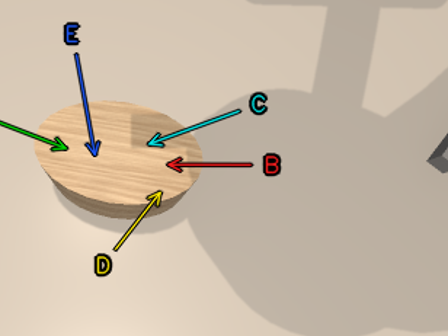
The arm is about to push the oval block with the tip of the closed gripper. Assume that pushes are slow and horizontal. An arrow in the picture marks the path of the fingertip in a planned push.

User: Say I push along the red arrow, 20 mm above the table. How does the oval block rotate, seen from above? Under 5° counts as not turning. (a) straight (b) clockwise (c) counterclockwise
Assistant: a
